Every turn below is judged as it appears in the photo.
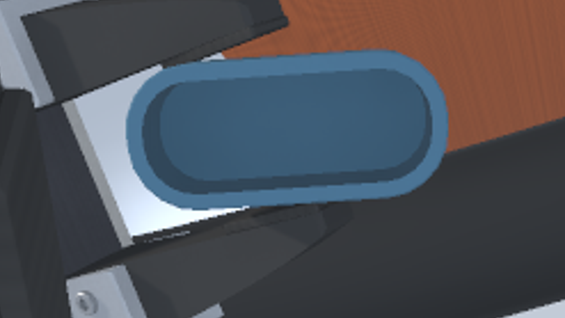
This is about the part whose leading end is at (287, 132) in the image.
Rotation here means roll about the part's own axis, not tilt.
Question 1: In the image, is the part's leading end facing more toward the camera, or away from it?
Toward

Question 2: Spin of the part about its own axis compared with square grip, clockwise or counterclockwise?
Clockwise

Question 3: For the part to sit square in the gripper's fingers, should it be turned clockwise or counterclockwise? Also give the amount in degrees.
Counterclockwise, 15°
